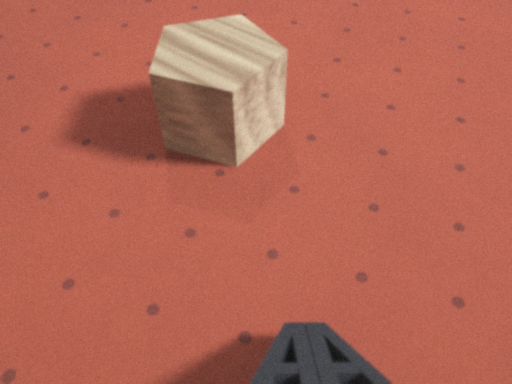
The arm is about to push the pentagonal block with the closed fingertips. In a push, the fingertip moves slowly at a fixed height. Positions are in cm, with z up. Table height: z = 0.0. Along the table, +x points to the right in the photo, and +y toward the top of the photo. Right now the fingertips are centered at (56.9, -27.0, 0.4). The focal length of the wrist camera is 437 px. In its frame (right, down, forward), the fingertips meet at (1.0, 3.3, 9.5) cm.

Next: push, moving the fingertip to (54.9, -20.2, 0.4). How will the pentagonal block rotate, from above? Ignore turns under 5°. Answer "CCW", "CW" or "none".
none

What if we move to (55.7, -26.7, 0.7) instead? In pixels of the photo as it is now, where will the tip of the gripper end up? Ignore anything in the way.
(250, 321)

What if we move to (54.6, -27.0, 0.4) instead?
(198, 343)

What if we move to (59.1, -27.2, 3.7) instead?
(461, 275)

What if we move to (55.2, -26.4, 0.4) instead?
(229, 317)
